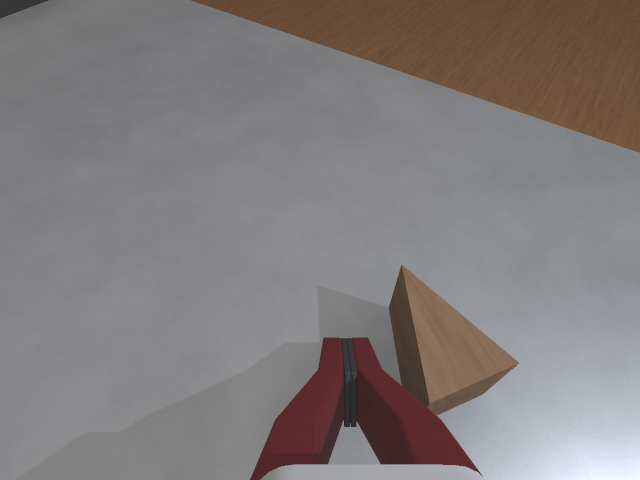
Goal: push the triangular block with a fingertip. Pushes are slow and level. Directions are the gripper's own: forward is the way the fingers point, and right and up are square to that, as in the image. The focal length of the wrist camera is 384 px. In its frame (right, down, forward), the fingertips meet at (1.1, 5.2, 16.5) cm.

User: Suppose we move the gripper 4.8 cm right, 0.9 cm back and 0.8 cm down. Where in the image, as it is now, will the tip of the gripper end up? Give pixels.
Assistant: (464, 389)

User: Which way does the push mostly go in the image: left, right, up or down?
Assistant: right

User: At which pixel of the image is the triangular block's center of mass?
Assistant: (435, 356)

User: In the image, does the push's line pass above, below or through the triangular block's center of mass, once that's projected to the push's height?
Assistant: Below it

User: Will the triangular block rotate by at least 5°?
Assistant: Yes

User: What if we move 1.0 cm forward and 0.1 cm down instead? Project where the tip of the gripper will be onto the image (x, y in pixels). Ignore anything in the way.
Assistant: (344, 352)

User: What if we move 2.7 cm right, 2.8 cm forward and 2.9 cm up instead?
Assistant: (397, 278)
